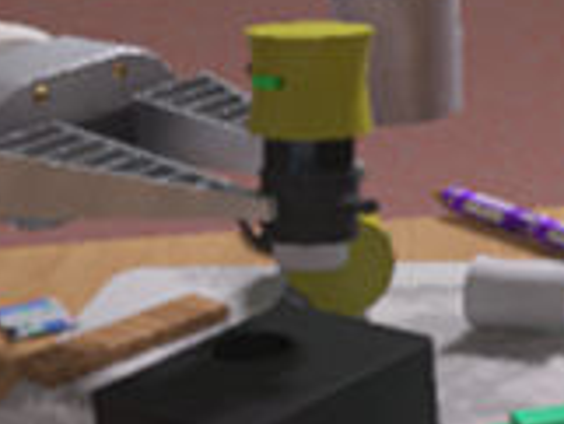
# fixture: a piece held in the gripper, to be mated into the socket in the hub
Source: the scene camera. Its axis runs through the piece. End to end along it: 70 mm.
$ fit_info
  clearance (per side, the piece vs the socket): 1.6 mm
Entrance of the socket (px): x=253, y=347
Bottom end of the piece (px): x=309, y=262
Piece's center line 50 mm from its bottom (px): x=309, y=97
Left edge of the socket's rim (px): x=211, y=351
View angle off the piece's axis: 78°
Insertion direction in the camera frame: [0.13, 0.91, 0.39]
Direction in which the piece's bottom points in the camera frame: [0.03, 0.96, 0.28]
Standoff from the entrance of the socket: 20.9 mm

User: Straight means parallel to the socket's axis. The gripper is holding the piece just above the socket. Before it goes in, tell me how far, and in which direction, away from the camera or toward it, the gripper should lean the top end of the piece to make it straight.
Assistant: 7 degrees, toward the camera

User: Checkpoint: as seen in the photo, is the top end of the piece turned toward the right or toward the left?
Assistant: right

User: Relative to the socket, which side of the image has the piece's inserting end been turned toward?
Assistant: Left

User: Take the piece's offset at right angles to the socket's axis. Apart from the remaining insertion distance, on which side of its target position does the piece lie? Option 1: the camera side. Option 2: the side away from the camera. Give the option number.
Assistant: 2

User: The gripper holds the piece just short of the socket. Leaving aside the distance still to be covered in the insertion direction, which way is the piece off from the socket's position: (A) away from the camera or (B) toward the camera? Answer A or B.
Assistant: A

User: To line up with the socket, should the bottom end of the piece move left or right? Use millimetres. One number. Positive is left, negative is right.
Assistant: 19.6

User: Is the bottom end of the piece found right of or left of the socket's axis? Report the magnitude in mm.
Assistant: Right, 19.6 mm
